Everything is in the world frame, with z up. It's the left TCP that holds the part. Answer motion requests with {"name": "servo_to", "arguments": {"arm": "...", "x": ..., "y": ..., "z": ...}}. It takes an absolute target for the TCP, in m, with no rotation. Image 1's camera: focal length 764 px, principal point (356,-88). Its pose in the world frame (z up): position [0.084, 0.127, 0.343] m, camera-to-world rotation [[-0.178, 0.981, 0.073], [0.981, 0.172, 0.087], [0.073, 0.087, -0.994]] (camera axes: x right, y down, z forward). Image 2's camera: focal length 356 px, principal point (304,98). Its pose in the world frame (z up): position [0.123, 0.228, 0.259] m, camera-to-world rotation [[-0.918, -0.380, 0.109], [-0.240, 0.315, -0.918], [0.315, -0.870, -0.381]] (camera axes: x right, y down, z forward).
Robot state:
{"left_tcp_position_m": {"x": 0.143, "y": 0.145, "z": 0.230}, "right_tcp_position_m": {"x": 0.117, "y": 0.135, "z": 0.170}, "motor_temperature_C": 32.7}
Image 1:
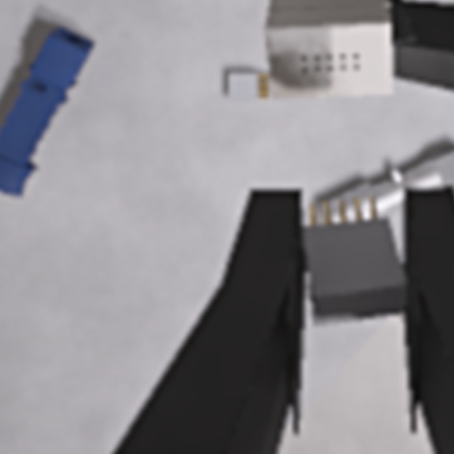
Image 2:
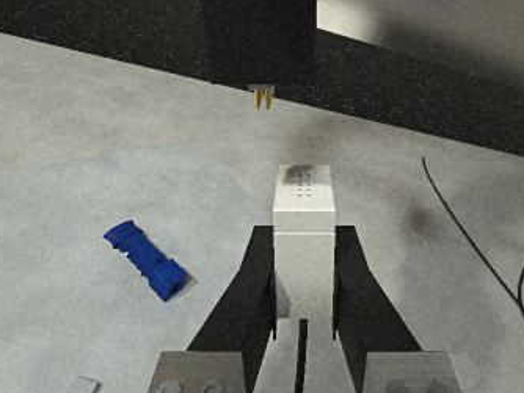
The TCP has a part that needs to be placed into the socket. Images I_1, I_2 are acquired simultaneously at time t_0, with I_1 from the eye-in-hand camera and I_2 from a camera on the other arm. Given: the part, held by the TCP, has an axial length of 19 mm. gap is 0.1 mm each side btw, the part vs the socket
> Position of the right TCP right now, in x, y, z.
{"x": 0.117, "y": 0.135, "z": 0.170}
